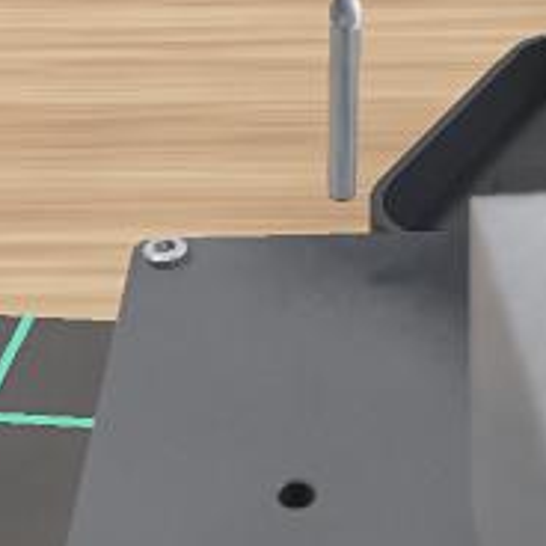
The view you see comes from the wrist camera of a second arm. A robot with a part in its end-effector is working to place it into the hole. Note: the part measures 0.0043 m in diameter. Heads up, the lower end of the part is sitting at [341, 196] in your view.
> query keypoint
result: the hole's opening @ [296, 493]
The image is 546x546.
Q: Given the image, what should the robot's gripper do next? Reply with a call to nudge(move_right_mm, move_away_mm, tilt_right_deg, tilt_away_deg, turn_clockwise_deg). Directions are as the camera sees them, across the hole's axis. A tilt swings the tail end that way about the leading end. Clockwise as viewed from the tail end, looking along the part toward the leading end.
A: nudge(-7.4, -44.1, -3, -10, 0)
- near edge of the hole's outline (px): [296, 507]
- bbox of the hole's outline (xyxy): [277, 480, 315, 507]
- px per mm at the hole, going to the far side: 6.0
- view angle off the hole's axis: 45°
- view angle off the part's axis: 68°
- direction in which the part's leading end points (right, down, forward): [-0.02, 0.91, 0.41]
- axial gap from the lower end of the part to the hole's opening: 14.2 mm
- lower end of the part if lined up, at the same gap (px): [291, 403]
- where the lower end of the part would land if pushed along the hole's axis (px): [343, 278]
